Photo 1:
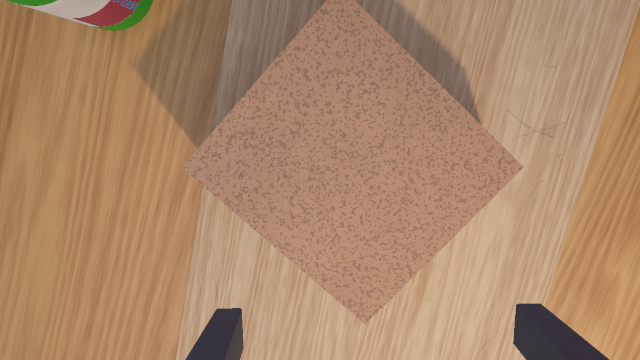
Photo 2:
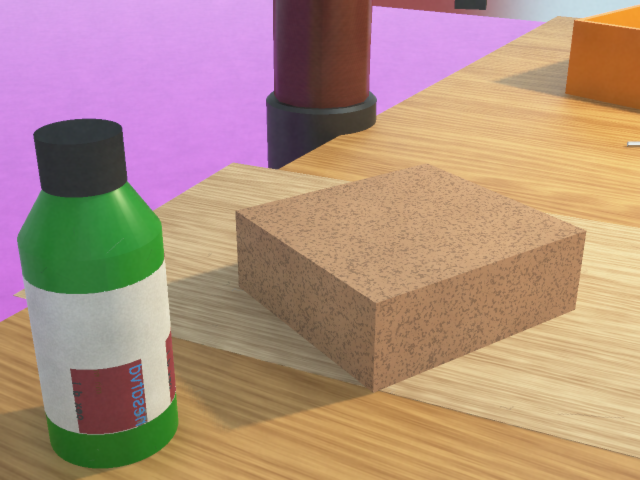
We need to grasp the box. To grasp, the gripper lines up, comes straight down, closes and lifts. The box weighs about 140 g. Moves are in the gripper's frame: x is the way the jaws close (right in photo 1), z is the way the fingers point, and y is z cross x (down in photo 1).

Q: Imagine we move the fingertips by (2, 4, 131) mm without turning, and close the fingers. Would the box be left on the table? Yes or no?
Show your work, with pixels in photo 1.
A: Open fingertips: (285, 212) and (414, 210)
Their height above the table: 16 mm
Way in: a finger hits the box at (437, 235).
Answer: Yes

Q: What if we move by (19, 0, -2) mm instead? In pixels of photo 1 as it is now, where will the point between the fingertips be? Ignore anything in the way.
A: (455, 330)

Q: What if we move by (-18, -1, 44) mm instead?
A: (311, 262)

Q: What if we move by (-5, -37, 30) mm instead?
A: (351, 169)

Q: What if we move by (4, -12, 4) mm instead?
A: (392, 275)

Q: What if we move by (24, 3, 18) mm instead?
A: (448, 305)

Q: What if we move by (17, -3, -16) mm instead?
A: (463, 351)

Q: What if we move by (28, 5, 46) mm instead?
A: (439, 274)

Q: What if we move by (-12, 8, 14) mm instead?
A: (330, 329)
